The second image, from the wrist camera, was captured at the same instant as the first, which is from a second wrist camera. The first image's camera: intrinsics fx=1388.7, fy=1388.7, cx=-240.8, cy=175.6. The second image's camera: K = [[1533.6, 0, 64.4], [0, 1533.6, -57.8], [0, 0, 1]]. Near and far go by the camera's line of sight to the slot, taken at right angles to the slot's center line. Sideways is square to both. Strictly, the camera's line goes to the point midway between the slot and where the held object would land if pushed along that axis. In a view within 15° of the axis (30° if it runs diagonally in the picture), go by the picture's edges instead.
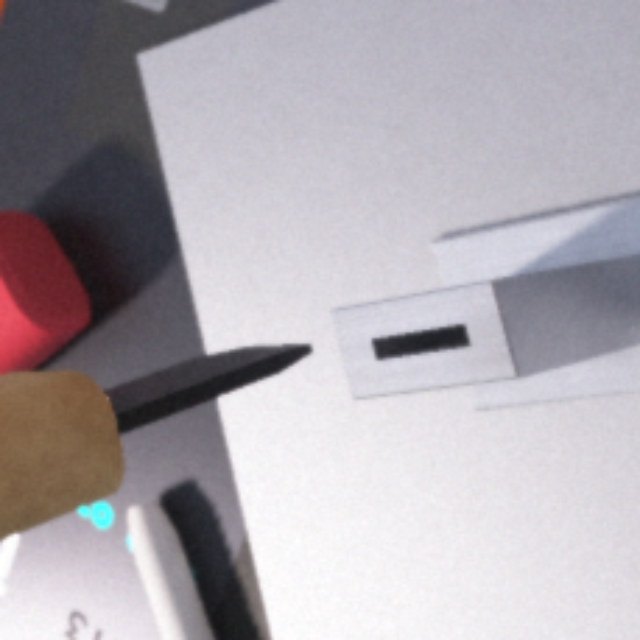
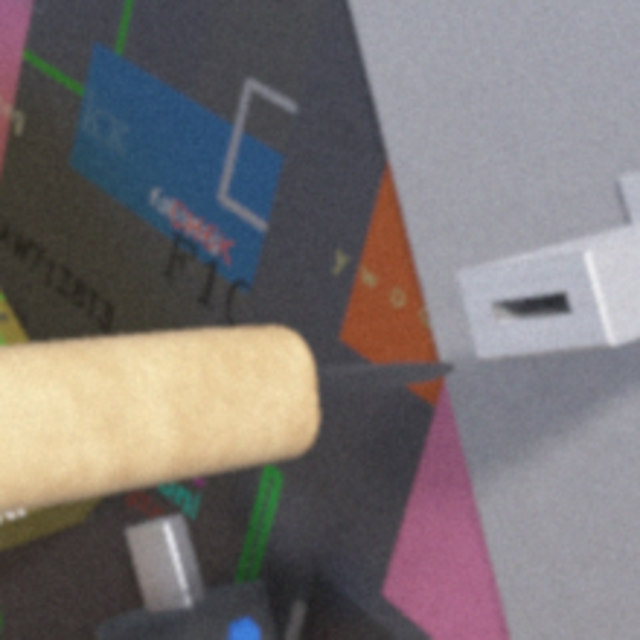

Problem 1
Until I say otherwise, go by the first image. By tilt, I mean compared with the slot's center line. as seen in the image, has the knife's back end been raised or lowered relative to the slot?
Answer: it's been lowered.
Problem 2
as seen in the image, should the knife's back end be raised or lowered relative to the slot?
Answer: it should be raised.
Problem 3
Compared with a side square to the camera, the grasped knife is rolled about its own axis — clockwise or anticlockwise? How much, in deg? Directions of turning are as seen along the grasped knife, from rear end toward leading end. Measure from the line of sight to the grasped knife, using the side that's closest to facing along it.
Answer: clockwise, 14°
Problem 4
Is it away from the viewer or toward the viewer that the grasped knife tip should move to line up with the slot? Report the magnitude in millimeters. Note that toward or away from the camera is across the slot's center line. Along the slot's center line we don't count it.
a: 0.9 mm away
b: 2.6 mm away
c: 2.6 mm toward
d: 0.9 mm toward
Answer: c
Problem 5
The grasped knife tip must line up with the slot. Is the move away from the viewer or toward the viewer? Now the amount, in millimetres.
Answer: toward, 2.6 mm
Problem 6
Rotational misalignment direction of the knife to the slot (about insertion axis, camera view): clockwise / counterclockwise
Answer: clockwise
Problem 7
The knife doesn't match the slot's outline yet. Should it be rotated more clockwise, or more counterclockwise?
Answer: It should be rotated more counterclockwise.
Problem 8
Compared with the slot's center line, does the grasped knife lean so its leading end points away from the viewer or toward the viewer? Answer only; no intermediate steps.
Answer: toward
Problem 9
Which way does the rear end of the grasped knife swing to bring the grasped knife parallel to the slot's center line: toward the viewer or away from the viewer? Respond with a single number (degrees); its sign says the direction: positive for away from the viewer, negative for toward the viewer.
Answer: -10
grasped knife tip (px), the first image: (279, 349)
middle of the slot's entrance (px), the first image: (419, 342)
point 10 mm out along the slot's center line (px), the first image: (383, 350)
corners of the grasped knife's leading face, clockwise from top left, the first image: (246, 346), (311, 343), (313, 352), (248, 354)
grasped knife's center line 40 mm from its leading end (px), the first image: (44, 436)
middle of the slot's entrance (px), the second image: (530, 307)
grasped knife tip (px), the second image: (419, 367)
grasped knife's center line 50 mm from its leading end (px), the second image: (177, 401)
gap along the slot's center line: 29.9 mm
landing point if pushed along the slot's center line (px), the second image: (551, 325)
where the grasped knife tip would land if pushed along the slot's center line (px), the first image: (395, 325)
